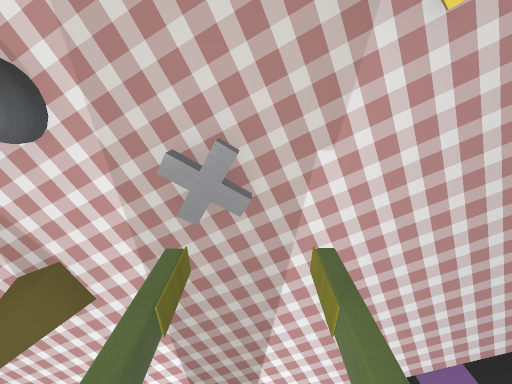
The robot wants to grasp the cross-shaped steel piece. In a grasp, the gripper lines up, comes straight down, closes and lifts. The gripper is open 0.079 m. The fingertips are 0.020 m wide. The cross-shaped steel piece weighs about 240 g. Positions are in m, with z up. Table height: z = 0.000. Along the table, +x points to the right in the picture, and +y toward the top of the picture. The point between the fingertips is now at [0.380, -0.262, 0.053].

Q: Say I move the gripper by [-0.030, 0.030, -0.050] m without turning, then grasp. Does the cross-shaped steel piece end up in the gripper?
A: Yes
